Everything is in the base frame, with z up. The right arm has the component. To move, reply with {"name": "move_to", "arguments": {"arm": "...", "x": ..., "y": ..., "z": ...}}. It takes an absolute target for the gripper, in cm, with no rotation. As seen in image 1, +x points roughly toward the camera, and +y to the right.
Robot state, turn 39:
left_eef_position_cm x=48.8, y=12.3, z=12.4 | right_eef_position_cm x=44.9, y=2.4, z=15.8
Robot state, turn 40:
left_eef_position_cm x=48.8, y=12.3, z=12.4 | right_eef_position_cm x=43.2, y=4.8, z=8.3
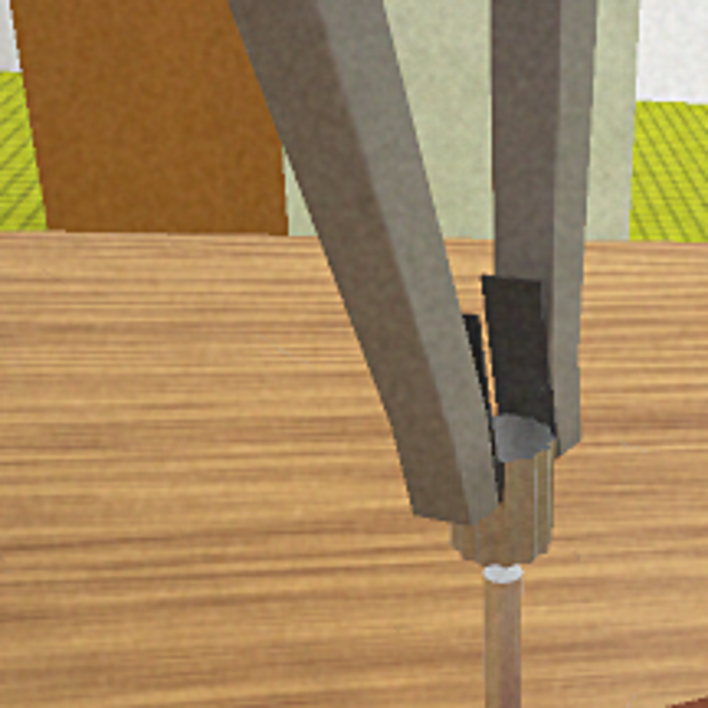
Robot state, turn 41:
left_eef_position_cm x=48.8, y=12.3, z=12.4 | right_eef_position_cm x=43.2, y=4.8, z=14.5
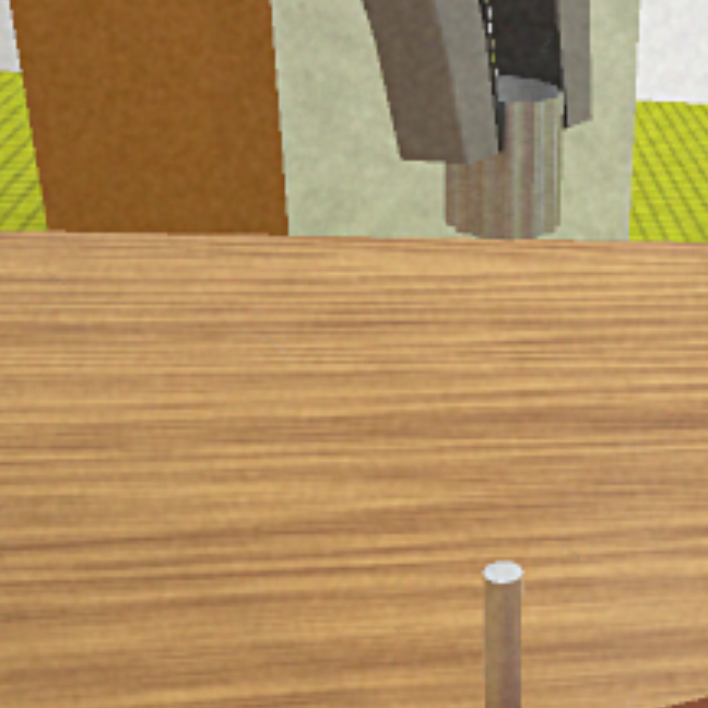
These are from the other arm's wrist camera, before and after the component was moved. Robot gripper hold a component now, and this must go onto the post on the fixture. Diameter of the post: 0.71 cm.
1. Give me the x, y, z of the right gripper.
x=43.2, y=4.8, z=14.5
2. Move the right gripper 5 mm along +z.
{"name": "move_to", "arguments": {"arm": "right", "x": 43.2, "y": 4.8, "z": 15.0}}
